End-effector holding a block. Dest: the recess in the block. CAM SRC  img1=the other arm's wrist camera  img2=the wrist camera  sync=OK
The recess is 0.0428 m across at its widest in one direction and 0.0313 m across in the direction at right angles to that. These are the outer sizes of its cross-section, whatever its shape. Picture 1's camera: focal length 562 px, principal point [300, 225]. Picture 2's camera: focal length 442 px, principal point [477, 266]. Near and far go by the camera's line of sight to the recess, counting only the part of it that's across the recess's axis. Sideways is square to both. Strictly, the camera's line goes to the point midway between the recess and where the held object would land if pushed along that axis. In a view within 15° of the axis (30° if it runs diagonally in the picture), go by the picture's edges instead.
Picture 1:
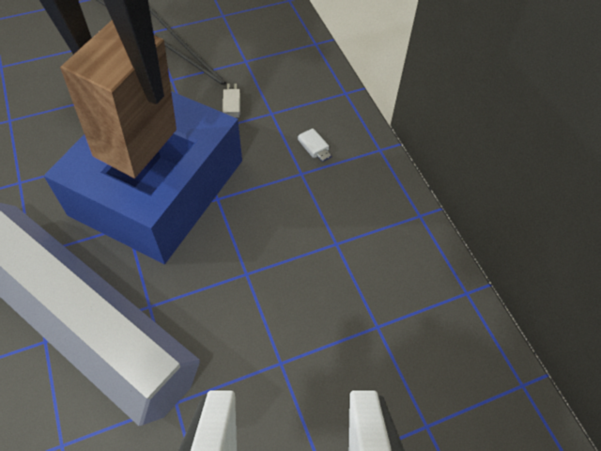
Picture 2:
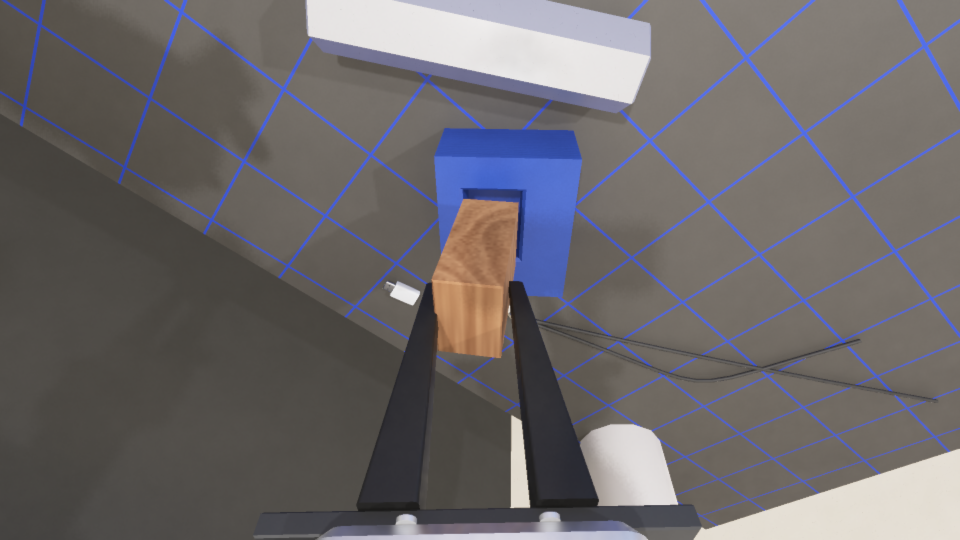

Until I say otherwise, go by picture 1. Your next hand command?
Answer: Swing the block's rear end 3° left and 4° farther from the camera, pivoting on its tip. Move the block 5.4 mm right and 4.5 mm farther from the camera. Then push it straight in.
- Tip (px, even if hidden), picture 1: [135, 143]
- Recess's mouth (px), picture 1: [150, 155]
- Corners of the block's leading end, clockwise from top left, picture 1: [136, 111], [175, 130], [134, 177], [94, 156]
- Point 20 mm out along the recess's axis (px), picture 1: [142, 132]
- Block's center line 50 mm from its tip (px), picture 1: [119, 76]
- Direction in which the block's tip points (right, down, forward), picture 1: [-0.10, 0.50, 0.86]
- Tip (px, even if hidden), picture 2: [490, 233]
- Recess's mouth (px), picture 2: [491, 226]
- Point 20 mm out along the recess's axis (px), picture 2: [490, 247]
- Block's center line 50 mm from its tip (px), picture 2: [474, 297]
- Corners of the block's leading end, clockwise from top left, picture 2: [465, 199], [517, 203], [514, 265], [466, 260]
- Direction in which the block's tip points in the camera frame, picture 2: [0.16, -0.59, 0.79]
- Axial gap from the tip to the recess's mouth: 17.8 mm
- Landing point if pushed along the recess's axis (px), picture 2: [492, 215]
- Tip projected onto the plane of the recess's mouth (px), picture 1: [143, 164]
